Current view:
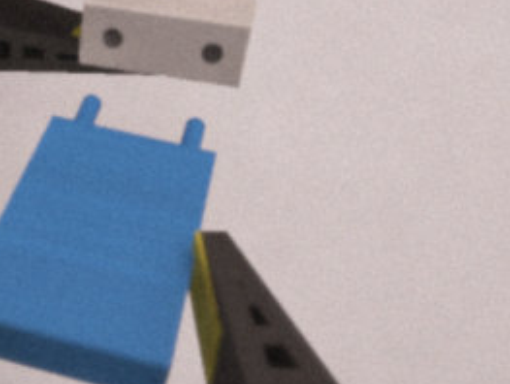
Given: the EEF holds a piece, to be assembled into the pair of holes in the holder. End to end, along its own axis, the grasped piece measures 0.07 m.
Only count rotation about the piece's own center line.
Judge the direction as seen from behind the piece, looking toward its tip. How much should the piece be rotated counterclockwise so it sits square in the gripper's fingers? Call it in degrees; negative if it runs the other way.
5
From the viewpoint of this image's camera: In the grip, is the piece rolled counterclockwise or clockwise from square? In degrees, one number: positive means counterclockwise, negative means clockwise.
-5
